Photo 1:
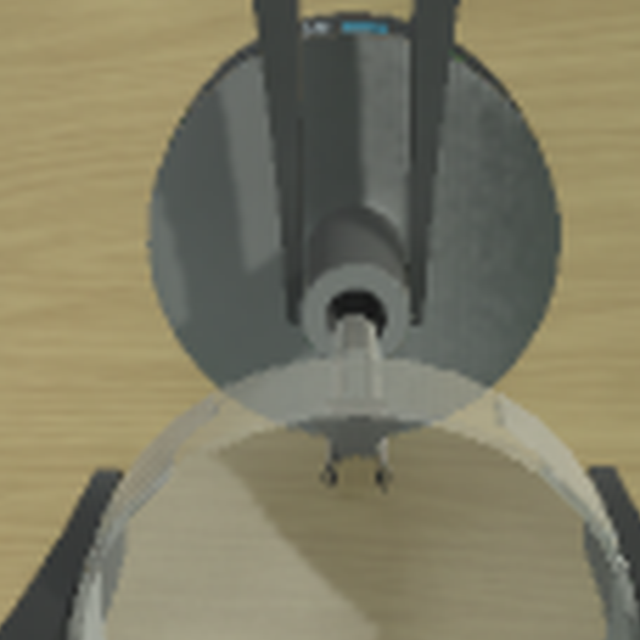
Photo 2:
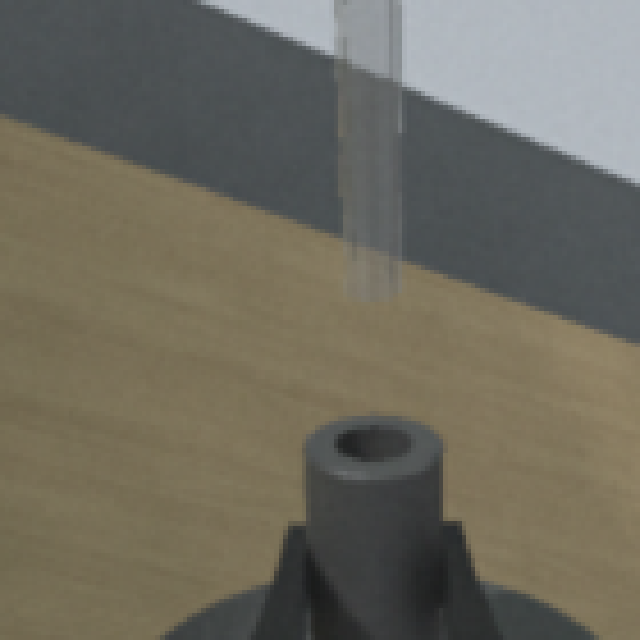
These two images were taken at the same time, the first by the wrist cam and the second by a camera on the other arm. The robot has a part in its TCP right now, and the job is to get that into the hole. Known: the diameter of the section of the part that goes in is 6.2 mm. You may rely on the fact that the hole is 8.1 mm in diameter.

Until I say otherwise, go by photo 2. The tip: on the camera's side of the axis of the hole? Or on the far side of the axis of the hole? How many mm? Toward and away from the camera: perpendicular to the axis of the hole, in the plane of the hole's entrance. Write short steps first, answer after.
Photo 2: tip at (372, 291), hole at (373, 443)
Photo 1: tip at (355, 334), hole at (355, 318)
Let g be the gap along the axis, d the offset away from photo 2's camera, and s the offset to the right in photo 2
s ≈ 0.0 mm
In photo 2 it looks 14.0 mm out along the axis: 0.9 g + 0.44 d = 14.0
In photo 1 it looks 1.9 mm out along the axis: 0.31 g + 0.95 d - 0.01 s = 1.9
Solving: g = 17.3 mm, d = -3.7 mm
=> camera's side, 3.7 mm
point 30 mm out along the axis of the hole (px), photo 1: (356, 401)
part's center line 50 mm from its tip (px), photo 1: (356, 512)
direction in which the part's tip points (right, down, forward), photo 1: [-0.04, -0.42, 0.91]
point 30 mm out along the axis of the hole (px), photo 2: (369, 144)
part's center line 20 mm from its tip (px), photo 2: (369, 65)
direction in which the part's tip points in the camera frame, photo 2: [-0.01, 0.86, 0.51]
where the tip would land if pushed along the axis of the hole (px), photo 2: (374, 459)
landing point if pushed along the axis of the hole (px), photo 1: (355, 290)
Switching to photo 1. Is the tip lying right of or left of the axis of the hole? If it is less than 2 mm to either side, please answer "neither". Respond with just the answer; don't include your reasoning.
neither
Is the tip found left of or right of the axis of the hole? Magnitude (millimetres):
0.0 mm
